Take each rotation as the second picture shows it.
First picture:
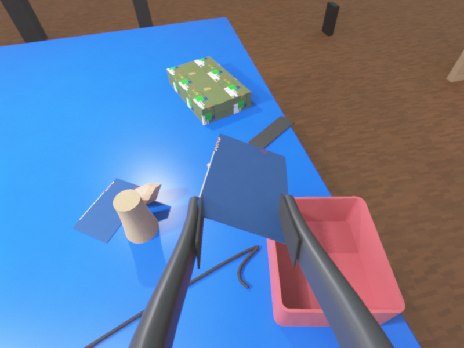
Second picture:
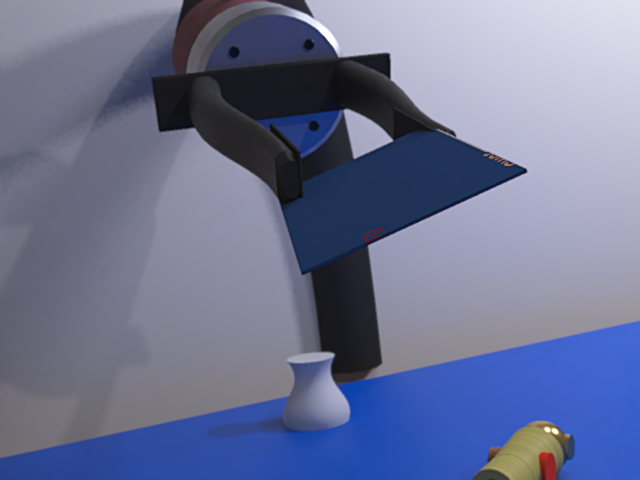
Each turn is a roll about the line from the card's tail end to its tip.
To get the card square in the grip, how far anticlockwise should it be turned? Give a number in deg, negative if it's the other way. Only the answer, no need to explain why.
-18.5
